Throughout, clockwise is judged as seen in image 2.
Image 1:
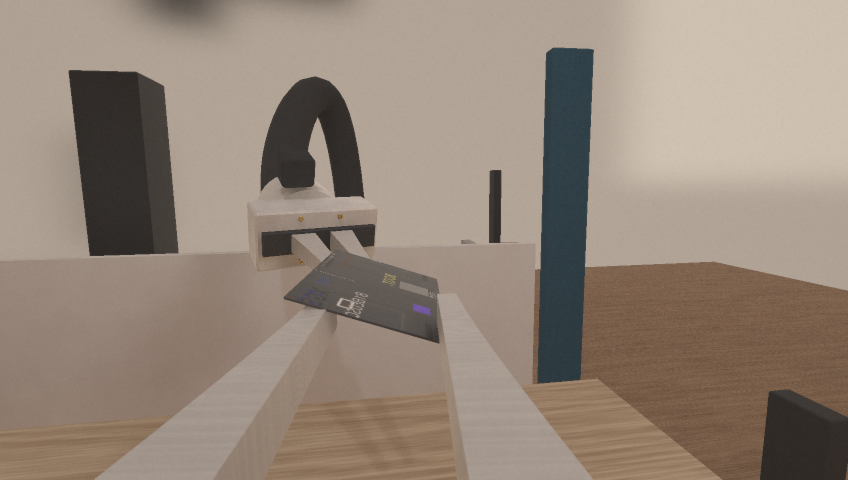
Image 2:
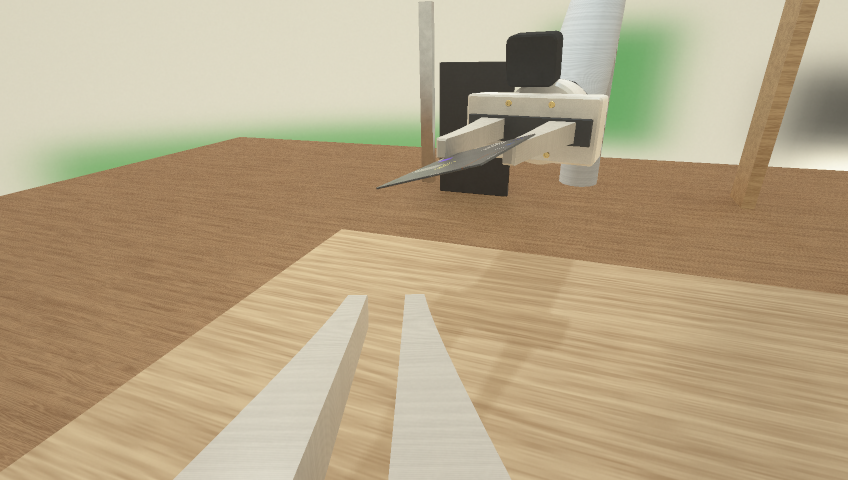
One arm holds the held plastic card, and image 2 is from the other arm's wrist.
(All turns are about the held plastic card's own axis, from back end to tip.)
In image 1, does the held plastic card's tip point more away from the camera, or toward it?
away

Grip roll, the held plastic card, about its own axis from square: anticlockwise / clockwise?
anticlockwise
